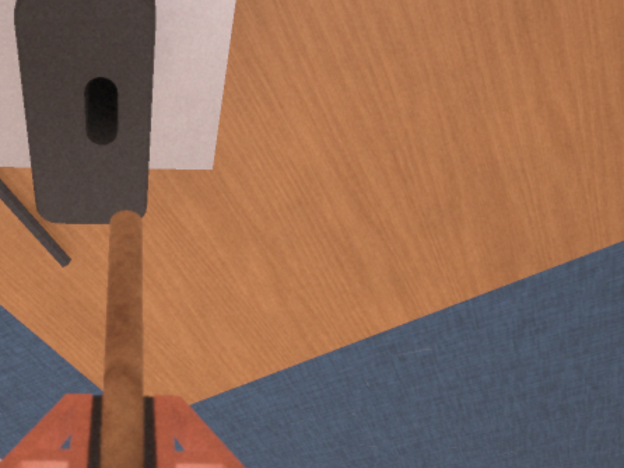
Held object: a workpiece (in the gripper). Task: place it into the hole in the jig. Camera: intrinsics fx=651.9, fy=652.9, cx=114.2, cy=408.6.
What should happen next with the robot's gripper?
Move the workpiece 6.2 mm left and 5.7 mm to the far side. Then push it straight in.
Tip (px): (125, 244)
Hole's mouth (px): (101, 112)
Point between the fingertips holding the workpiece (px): (123, 407)
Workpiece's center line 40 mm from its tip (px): (122, 423)
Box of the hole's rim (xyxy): [84, 77, 118, 144]
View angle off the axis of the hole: 30°
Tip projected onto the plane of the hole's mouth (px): (128, 90)
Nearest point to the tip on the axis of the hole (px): (92, 266)
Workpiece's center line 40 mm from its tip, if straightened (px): (122, 423)
